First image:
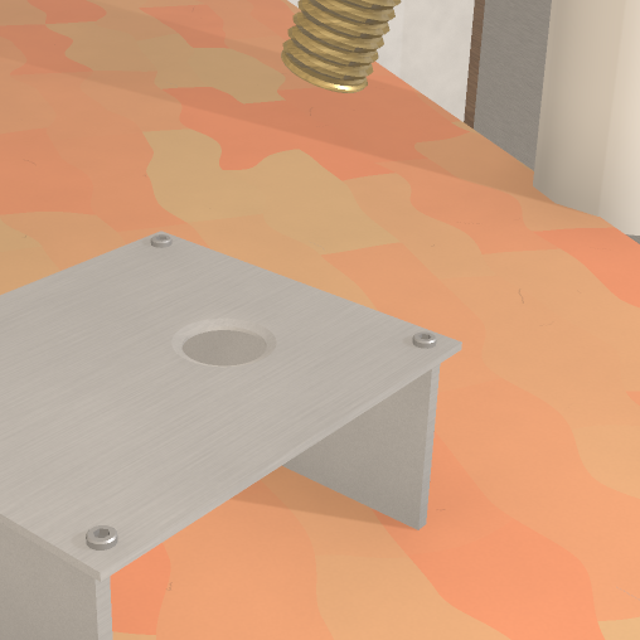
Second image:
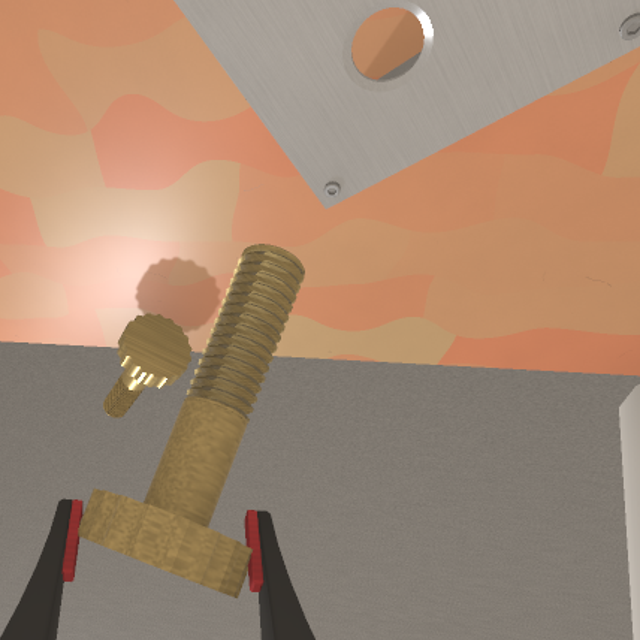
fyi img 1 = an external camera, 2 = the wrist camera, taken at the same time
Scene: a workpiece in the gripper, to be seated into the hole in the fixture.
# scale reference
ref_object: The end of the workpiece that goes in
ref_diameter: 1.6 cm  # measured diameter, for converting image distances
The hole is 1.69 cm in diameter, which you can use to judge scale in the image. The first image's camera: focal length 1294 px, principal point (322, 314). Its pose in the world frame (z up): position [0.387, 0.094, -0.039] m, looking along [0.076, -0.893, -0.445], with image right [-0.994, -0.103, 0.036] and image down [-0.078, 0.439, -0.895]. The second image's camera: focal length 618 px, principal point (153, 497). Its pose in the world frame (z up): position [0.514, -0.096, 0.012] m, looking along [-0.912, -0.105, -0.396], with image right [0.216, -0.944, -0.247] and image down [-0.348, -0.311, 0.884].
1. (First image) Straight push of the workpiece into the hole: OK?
No. Swing the workpiece's rear end 18° left and 6° to the far side, pivoting on its tip. Shift the workpiece 17 mm left and 13 mm to the far side. Then slide it straight in.
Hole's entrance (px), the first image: (224, 341)
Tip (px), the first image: (322, 71)
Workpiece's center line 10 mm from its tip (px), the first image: (343, 18)
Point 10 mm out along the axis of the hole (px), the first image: (224, 296)
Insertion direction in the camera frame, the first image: [-0.04, 0.89, 0.44]
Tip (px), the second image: (273, 263)
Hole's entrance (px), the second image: (386, 48)
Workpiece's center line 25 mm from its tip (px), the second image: (235, 360)
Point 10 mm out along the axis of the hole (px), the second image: (382, 73)
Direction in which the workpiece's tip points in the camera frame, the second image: [0.36, -0.93, 0.10]
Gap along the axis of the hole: 59 mm
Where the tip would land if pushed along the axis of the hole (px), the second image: (310, 102)
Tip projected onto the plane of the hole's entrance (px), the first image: (311, 376)
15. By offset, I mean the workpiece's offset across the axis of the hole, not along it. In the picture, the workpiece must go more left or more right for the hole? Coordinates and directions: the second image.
More right
